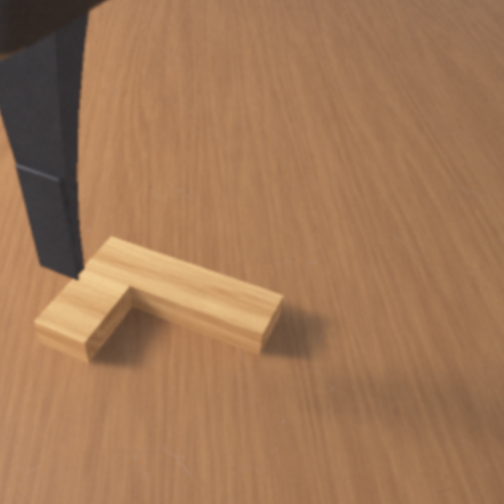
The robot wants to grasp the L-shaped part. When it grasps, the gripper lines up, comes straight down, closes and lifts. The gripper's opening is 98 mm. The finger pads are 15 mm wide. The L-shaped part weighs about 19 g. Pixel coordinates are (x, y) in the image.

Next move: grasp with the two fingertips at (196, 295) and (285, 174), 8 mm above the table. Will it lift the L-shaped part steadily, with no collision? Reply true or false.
false
